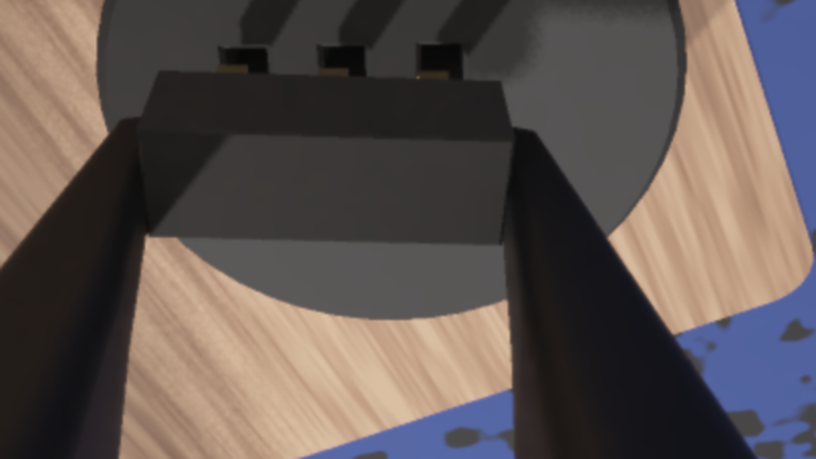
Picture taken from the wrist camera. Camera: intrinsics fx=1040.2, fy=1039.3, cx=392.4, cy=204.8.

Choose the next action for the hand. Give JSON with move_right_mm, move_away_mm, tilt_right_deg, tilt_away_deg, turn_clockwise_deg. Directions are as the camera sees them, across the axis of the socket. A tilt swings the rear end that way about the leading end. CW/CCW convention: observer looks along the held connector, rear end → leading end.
{"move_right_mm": 1.3, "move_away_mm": -0.7, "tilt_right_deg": -1, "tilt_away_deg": 3, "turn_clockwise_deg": -4}
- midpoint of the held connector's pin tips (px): [333, 81]
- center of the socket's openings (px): [344, 67]
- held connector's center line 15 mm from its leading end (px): [329, 143]
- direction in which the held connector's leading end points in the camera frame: [-0.02, -0.54, 0.84]
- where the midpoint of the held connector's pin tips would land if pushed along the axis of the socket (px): [334, 71]
